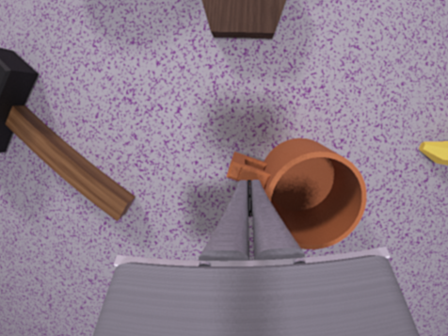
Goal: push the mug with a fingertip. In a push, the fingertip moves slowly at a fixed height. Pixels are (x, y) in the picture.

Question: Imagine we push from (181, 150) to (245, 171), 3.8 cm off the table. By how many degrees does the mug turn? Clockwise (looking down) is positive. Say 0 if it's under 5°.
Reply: 0
